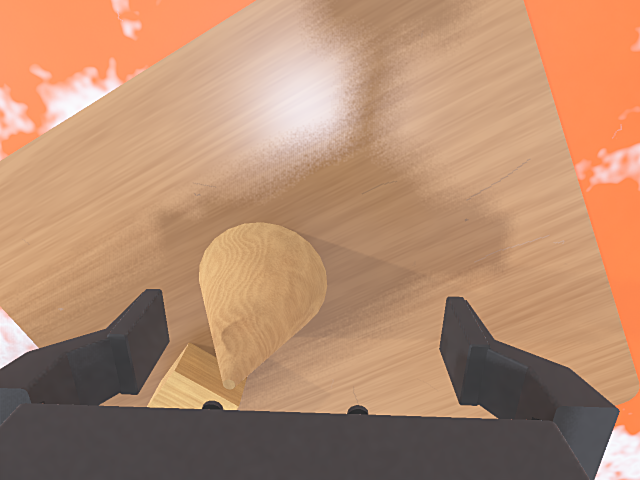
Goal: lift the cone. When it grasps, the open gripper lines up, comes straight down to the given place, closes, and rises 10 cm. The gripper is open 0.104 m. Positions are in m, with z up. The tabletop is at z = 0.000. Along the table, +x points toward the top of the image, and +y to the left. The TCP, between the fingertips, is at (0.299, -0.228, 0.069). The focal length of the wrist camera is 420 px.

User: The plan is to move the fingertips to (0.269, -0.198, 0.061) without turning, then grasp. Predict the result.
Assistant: It's held firmly, and lifts cleanly.

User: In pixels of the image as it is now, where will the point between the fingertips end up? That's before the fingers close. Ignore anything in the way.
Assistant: (235, 367)

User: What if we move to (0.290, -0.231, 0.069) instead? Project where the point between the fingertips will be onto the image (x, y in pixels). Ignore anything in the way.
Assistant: (311, 341)

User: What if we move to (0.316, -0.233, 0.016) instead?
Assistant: (321, 228)

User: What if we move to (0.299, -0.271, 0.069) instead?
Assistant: (418, 322)

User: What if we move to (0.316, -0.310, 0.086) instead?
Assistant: (556, 308)
